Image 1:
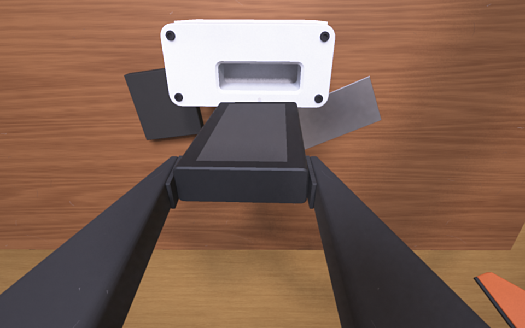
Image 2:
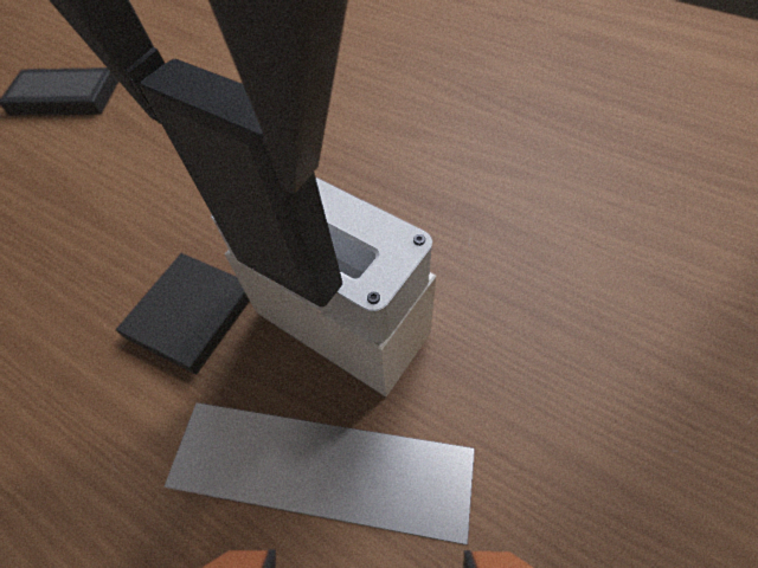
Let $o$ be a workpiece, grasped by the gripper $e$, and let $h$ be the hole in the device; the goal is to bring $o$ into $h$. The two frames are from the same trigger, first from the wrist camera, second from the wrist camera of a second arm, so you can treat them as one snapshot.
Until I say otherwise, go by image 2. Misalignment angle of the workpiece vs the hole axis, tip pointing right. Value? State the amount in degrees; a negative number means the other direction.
+1.3

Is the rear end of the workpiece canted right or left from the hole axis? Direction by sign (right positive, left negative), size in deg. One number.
-1.3

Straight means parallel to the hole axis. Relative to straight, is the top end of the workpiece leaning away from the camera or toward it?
It leans 1.6 degrees away from the camera.

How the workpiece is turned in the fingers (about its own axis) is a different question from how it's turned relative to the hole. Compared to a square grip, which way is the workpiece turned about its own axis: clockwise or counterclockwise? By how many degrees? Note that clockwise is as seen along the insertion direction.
1.1 degrees counterclockwise

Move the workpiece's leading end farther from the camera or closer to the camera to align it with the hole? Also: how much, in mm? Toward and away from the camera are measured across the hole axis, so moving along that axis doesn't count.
11 mm farther

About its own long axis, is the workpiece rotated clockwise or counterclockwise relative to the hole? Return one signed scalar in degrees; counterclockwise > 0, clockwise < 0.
+1.3

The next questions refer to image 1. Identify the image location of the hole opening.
(259, 78)

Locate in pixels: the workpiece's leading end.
(257, 113)

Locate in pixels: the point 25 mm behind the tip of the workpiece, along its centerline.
(254, 128)

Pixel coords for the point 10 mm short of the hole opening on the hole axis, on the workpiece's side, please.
(258, 81)

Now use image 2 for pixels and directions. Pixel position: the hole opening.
(321, 240)

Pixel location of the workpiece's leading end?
(288, 271)

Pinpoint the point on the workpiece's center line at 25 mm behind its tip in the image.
(271, 229)

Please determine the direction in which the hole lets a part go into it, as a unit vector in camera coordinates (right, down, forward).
[0.05, 0.53, 0.85]

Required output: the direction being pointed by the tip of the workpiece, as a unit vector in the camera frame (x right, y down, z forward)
[0.08, 0.54, 0.84]

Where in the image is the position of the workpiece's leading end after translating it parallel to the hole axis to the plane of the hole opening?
(289, 273)

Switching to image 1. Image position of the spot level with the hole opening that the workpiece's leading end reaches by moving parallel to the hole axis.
(258, 112)
